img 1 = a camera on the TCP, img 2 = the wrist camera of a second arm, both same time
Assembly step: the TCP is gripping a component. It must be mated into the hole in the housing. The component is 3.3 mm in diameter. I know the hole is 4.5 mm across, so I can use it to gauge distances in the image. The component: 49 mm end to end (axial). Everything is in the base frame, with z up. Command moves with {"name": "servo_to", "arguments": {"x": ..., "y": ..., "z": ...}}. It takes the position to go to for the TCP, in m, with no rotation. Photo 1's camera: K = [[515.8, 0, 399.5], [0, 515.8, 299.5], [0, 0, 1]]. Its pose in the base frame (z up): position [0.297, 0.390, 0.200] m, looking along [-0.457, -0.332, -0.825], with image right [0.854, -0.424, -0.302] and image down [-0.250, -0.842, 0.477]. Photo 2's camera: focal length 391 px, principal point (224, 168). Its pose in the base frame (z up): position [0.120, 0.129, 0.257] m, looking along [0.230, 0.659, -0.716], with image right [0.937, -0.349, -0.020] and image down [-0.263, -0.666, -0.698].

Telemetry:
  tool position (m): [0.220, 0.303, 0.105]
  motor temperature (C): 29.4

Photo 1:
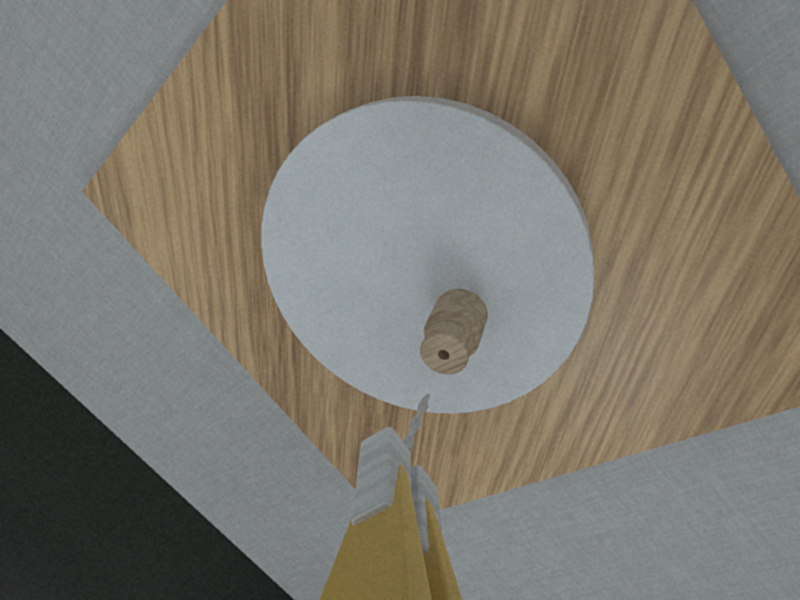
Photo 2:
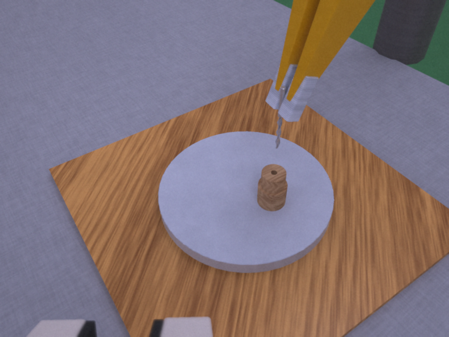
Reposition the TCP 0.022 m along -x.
{"name": "servo_to", "arguments": {"x": 0.198, "y": 0.303, "z": 0.105}}

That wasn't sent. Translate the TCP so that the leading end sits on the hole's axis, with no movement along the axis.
{"name": "servo_to", "arguments": {"x": 0.219, "y": 0.303, "z": 0.105}}
